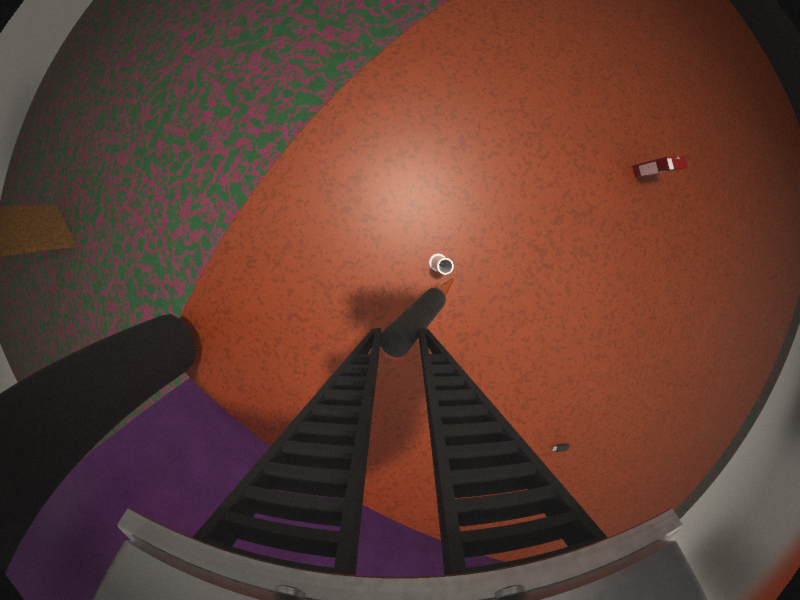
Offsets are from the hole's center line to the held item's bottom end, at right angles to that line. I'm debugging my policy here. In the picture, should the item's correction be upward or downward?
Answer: Upward

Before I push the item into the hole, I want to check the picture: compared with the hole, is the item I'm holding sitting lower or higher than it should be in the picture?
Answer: lower

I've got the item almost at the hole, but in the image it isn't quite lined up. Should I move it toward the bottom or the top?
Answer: top

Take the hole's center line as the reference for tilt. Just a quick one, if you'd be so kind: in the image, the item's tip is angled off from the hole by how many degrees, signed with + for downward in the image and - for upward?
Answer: -8°

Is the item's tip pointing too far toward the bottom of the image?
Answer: No

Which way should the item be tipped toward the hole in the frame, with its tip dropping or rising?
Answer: dropping

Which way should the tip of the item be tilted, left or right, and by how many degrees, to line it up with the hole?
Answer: Left, 23 degrees

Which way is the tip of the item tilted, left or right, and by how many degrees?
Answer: Right, 23 degrees

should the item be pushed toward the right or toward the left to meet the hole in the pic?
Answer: toward the left

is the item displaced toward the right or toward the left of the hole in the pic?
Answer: toward the right
